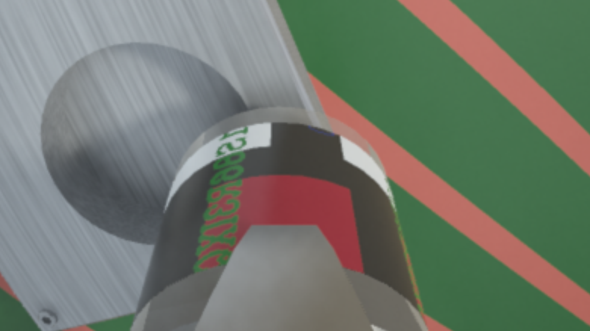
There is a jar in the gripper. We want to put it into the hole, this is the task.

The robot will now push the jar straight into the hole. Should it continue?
No. Tilt the jar's tail end 5° to the near side, pivoting on its leading end. Shift the jar 27 mm left and 2 mm to the near side. Then push it straight in.
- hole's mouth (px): [146, 151]
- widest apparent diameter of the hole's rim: 224 px
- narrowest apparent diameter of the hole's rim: 195 px
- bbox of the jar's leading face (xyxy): [185, 112, 375, 267]
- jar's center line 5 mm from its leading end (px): [280, 212]
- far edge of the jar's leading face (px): [261, 265]
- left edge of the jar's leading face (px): [186, 177]
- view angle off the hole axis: 28°
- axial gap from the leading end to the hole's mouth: 4 mm
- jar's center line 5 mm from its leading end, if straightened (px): [281, 210]
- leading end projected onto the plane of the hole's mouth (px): [280, 187]
